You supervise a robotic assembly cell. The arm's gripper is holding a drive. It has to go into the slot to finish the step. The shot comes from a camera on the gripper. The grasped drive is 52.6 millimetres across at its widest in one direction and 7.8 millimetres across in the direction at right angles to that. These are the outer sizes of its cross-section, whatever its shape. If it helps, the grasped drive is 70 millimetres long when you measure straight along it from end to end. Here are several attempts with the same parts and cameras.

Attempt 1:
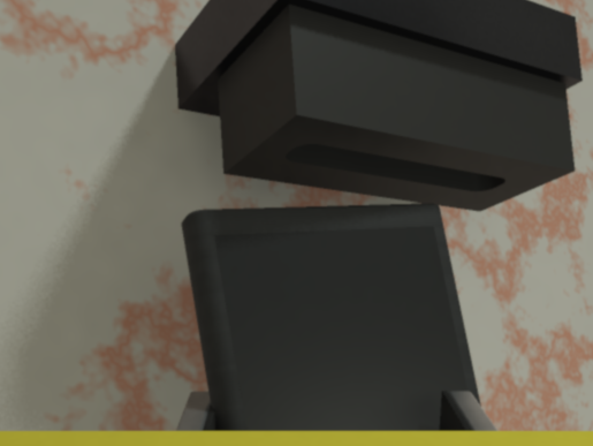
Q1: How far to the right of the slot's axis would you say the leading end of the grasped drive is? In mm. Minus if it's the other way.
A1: -17.3
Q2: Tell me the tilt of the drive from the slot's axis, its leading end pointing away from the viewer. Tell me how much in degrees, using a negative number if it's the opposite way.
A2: 0.5
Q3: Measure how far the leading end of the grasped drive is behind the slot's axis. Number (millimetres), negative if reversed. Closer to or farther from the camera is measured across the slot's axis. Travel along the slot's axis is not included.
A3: -13.1
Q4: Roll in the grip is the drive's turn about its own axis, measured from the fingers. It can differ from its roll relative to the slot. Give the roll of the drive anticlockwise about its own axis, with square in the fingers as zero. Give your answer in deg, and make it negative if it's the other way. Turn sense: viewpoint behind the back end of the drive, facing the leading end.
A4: -21.8
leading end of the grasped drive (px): (317, 212)
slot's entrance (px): (403, 170)
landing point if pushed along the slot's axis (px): (313, 155)

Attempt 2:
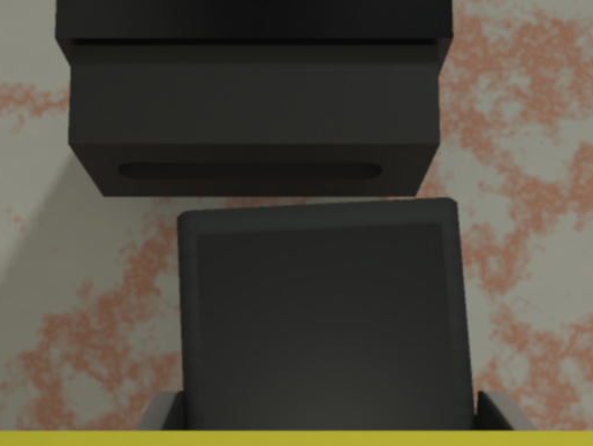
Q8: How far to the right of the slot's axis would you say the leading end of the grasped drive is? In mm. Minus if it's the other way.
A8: 13.0
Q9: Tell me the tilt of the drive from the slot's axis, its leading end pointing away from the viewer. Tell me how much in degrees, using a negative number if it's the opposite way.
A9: 0.0
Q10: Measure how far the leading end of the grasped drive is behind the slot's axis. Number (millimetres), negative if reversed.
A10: -11.1
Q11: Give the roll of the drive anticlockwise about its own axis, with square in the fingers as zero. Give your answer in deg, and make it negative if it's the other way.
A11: 0.0
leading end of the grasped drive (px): (316, 209)
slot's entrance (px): (250, 171)
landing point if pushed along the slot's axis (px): (316, 148)

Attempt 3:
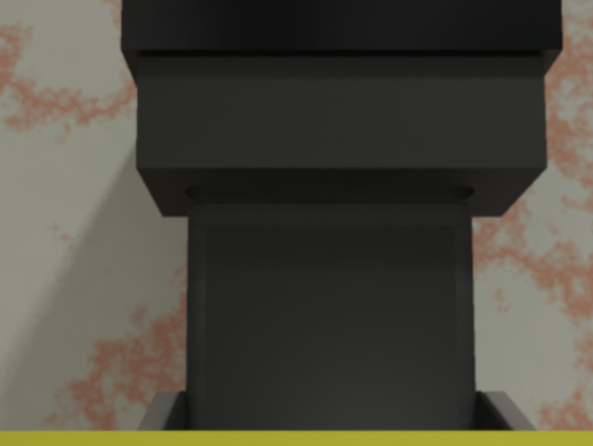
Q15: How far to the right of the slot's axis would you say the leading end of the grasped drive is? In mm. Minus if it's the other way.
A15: 0.0
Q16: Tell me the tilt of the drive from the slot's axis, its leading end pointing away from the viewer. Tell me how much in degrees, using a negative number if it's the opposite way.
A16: 0.0
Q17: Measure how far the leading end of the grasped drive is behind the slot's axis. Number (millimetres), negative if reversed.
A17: 0.0
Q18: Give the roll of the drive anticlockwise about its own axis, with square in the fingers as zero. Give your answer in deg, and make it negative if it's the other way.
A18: 0.0
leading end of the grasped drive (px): (329, 207)
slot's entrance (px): (329, 193)
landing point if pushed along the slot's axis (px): (329, 193)

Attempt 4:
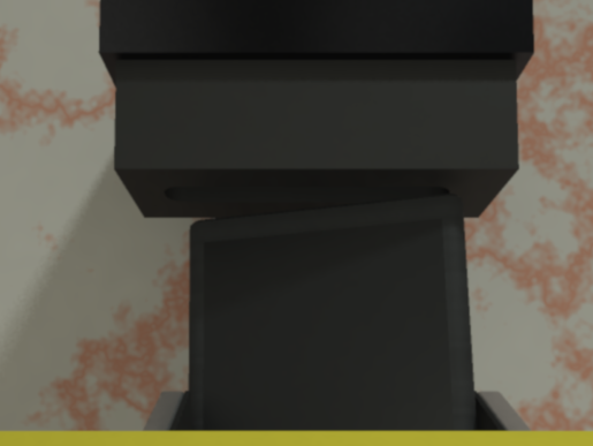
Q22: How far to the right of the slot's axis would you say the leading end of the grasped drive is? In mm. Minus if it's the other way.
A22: 2.9
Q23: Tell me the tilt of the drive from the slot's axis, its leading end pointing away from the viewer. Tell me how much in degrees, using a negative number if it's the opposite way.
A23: 5.3
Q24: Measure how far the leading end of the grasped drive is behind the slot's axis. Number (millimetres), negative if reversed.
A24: 1.8
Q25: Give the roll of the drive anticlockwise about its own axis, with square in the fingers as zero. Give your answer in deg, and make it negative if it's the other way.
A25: 13.1
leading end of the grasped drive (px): (322, 213)
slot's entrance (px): (306, 194)
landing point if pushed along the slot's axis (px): (322, 197)

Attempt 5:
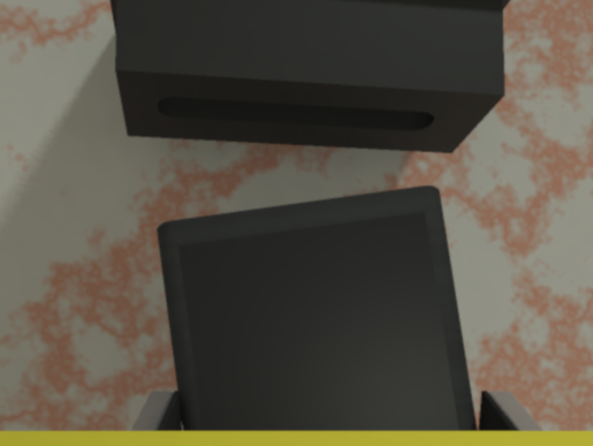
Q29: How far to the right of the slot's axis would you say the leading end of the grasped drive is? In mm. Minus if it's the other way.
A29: -0.1
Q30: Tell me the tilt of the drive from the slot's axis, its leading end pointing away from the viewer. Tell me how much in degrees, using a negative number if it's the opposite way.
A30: -1.2
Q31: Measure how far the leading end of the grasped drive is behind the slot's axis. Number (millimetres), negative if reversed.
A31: -4.4
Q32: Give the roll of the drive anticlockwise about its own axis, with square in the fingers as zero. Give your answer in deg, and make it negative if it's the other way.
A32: -0.1
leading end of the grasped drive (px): (297, 208)
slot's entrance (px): (298, 114)
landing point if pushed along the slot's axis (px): (297, 104)

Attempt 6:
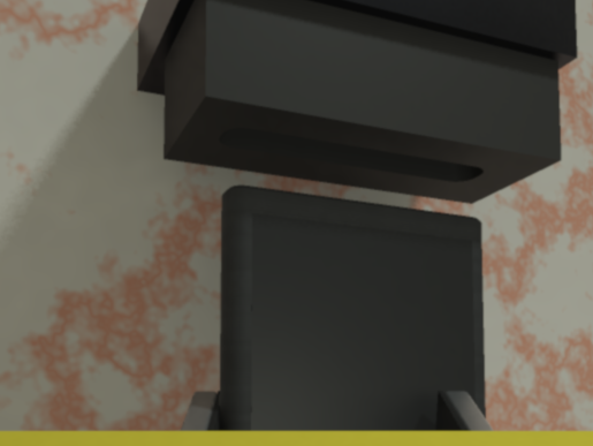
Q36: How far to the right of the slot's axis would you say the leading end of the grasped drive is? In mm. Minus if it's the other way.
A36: 0.0
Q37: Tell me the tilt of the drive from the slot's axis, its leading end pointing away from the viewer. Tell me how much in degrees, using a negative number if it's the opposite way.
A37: 0.0
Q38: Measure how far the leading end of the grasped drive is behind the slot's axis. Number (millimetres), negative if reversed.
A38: 0.2
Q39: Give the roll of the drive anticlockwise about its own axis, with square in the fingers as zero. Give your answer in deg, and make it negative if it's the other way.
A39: -22.4
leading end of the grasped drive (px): (358, 207)
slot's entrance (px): (358, 157)
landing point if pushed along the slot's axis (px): (358, 157)
